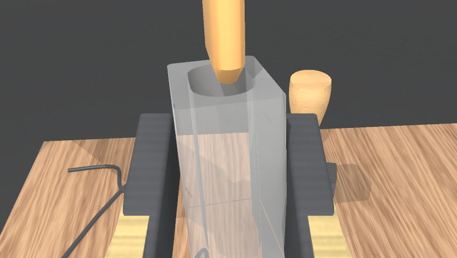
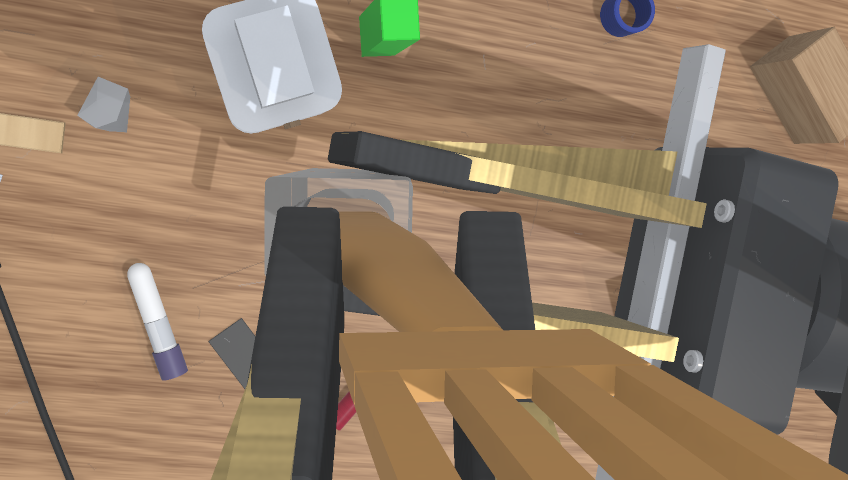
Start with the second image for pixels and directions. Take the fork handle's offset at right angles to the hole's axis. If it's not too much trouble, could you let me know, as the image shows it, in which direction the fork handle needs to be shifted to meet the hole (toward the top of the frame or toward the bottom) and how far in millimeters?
Toward the bottom of the frame, 0.9 mm
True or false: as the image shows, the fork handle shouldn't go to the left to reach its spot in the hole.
False
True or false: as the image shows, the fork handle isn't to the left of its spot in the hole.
True
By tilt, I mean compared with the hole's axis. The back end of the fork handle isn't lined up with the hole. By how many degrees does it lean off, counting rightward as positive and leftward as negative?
+9°
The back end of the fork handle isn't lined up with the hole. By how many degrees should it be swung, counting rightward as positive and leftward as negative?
-9°
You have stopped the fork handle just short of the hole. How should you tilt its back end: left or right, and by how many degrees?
Left, 9°
